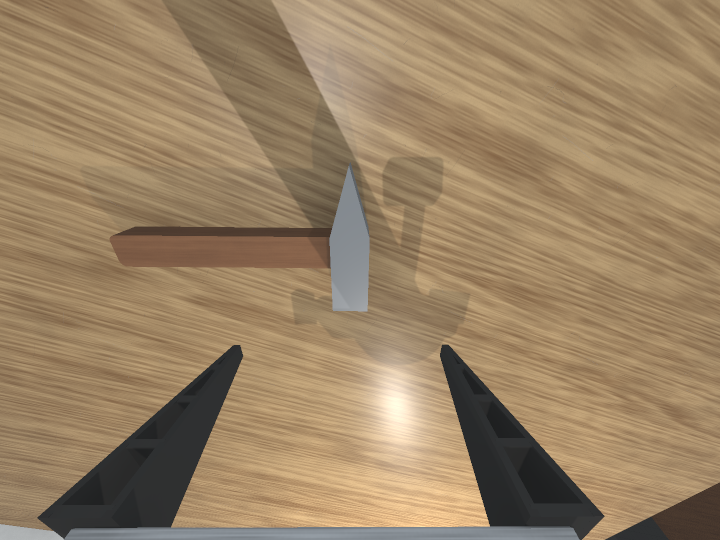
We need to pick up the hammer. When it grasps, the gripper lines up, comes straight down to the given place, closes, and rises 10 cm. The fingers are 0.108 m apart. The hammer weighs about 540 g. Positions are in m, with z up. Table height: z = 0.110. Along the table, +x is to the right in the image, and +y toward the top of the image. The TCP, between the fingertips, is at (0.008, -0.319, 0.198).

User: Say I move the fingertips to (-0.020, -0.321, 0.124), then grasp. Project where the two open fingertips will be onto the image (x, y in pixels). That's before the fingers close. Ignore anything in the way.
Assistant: (245, 284) and (379, 283)

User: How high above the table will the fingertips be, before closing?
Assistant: 0.014 m

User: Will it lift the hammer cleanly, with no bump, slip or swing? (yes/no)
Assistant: no

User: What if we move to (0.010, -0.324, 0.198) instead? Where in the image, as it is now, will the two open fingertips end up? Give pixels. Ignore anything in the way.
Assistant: (248, 357) and (443, 357)

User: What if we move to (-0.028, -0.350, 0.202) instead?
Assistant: (189, 394) and (373, 394)

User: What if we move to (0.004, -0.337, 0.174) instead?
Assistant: (257, 344) and (420, 344)

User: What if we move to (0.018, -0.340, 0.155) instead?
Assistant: (286, 328) and (434, 328)
